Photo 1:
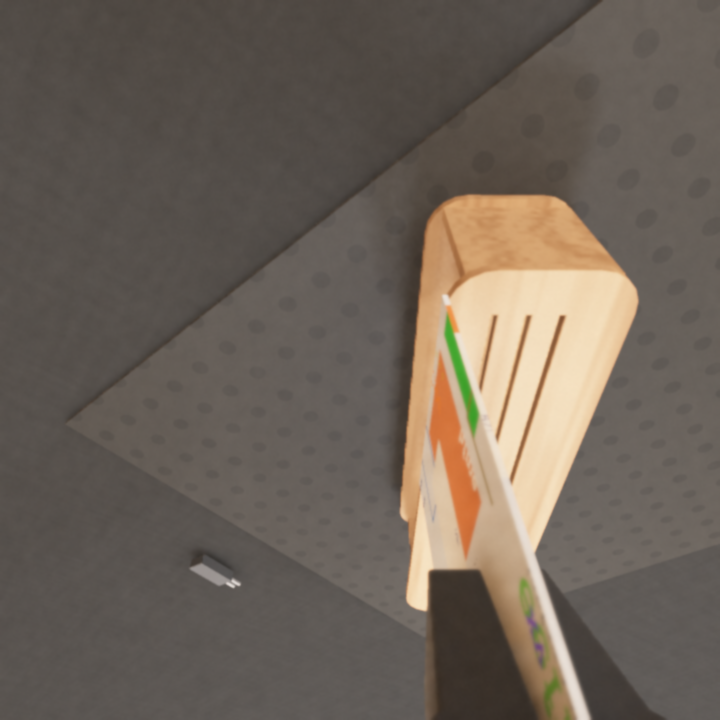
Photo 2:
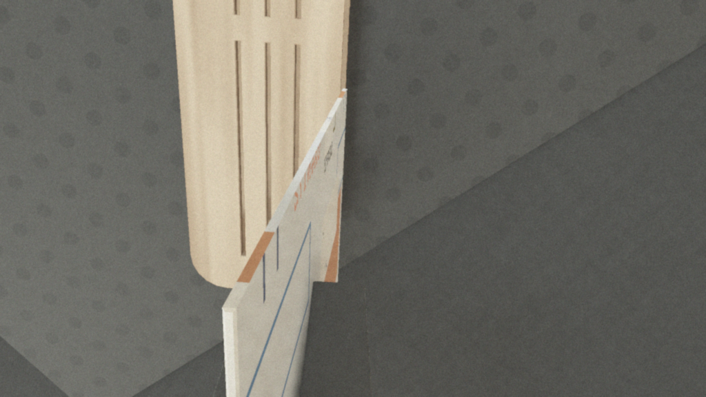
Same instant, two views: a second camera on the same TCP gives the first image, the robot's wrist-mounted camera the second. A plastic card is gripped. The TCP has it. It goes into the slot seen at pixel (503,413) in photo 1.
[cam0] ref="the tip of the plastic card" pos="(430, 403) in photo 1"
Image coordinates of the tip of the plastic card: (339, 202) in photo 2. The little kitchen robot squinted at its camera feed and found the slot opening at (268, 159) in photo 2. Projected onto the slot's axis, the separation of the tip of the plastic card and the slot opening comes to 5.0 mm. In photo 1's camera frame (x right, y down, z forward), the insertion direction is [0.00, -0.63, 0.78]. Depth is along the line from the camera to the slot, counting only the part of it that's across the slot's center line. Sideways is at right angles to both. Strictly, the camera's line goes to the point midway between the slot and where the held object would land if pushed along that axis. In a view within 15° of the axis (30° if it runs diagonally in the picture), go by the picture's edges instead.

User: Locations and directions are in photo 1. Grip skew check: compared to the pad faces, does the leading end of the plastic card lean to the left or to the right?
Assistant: left

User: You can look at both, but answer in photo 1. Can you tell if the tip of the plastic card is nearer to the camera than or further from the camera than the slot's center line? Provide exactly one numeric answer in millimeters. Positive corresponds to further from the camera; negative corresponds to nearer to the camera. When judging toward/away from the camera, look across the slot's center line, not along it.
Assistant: -13.1

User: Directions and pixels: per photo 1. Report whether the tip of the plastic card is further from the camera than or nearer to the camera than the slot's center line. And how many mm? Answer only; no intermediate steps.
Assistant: nearer, 13.1 mm

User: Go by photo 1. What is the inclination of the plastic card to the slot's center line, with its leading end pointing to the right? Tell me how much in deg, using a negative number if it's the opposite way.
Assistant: -2

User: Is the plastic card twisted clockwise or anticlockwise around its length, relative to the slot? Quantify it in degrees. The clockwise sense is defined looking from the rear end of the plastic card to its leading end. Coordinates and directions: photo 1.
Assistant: 0°

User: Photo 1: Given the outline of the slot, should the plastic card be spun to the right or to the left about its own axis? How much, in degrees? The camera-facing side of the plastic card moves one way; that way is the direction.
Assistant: 0°

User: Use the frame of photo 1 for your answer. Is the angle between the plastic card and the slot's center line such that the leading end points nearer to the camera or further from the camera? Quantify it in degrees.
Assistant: nearer, 1°

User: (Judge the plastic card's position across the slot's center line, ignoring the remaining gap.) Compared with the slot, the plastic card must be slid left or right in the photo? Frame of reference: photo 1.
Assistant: Right
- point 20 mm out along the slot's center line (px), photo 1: (525, 485)
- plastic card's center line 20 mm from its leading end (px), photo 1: (447, 480)
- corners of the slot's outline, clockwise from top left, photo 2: (265, 47), (270, 48), (271, 254), (266, 254)
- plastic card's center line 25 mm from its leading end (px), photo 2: (327, 249)
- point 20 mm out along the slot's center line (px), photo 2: (250, 187)
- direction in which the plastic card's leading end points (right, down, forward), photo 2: [0.07, -0.36, 0.93]
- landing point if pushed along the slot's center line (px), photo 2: (340, 194)
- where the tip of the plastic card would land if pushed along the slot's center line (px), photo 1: (428, 387)

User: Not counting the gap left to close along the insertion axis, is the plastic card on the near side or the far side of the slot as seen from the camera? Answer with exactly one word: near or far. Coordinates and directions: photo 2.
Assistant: far

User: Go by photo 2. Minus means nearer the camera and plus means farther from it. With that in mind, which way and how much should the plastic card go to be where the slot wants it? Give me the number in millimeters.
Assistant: -2.5 mm
